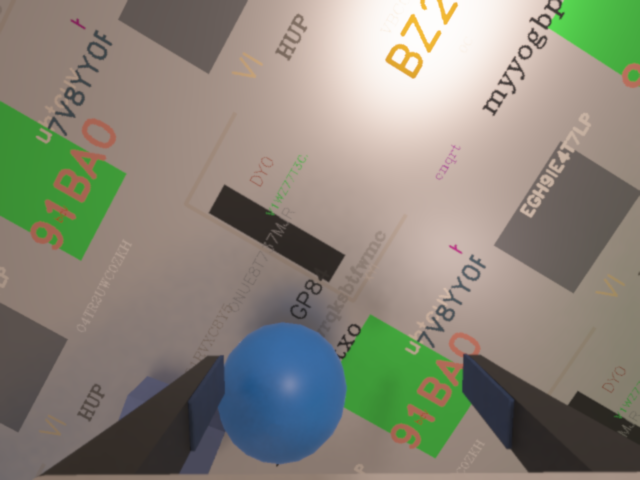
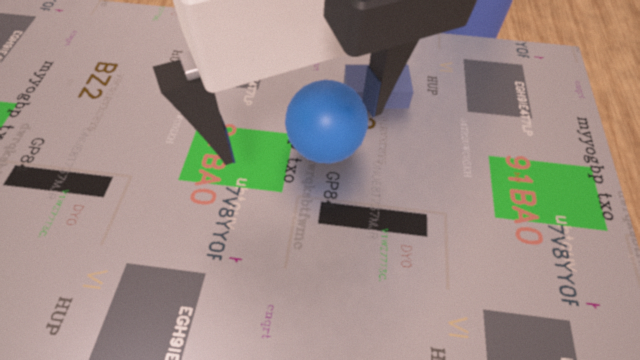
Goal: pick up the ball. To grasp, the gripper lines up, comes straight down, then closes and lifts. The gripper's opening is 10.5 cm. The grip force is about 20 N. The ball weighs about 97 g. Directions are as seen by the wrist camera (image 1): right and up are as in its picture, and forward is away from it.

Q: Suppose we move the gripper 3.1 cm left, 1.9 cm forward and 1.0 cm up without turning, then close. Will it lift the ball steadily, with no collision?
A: No.

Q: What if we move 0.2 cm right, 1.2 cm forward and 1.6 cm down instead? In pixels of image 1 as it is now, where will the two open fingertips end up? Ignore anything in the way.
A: [237, 397] and [455, 396]

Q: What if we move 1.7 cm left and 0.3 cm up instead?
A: [185, 366] and [422, 364]
